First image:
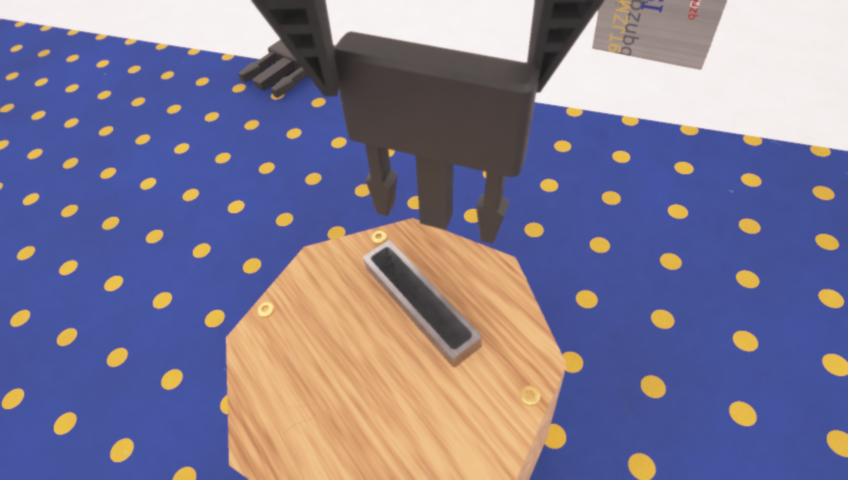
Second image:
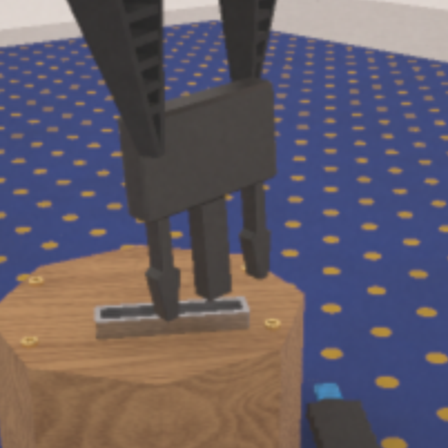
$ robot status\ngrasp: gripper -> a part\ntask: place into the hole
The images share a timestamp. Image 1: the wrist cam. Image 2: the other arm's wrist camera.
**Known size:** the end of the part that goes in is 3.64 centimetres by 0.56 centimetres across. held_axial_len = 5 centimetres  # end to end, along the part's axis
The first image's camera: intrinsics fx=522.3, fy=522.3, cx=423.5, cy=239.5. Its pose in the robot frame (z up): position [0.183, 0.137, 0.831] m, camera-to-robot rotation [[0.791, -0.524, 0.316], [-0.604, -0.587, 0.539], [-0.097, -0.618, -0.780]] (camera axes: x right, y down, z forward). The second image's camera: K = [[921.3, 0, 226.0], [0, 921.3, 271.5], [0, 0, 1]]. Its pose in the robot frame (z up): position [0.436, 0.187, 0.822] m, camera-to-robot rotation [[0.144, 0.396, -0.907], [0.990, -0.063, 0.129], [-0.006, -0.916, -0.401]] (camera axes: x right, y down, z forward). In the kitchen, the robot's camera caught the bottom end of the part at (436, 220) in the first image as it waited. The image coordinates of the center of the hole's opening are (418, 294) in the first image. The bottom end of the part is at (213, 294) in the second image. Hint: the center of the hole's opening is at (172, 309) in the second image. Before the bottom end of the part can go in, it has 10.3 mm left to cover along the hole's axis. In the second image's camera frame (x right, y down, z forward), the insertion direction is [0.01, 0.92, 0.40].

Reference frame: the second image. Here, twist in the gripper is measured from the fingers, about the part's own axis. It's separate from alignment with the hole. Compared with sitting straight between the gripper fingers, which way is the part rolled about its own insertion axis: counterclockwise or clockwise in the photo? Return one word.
clockwise
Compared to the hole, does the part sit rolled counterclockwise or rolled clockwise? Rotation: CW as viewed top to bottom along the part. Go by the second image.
counterclockwise
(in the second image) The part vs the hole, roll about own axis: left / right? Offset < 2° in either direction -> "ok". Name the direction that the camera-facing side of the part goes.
right
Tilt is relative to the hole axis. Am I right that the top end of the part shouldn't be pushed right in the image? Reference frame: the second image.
No
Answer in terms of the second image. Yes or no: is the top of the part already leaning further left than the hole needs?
yes
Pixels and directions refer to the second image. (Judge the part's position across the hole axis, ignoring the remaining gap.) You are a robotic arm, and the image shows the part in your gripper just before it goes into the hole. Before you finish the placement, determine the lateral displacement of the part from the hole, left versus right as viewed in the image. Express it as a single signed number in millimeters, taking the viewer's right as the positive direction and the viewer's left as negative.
+10.8 mm
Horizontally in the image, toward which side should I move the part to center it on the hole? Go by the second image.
The left.
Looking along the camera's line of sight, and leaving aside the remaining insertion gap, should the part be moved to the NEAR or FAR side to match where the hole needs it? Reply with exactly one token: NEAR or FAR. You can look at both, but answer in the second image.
FAR
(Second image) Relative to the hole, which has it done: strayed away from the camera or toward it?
toward
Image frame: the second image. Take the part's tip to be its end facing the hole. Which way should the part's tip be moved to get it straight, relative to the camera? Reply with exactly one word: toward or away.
toward
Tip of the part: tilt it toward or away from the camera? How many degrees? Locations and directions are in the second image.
Toward, 2°
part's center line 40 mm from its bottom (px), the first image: (433, 98)
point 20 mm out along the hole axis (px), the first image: (409, 248)
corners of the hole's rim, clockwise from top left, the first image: (368, 257), (388, 245), (474, 335), (453, 351)
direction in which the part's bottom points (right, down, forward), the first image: [0.03, 0.59, 0.80]
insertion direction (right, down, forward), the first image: [0.10, 0.62, 0.78]
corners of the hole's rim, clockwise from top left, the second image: (100, 308), (240, 299), (243, 309), (100, 319)
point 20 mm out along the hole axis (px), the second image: (169, 238)
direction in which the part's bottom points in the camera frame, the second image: [0.06, 0.90, 0.44]
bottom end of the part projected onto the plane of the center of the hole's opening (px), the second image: (214, 331)
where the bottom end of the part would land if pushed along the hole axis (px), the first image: (439, 244)
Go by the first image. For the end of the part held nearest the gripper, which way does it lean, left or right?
right
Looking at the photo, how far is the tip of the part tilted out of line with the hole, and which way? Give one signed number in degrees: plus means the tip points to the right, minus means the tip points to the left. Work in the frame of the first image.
-3°
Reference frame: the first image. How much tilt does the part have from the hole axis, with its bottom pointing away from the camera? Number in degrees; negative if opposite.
2
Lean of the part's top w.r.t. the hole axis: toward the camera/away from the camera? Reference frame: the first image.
toward
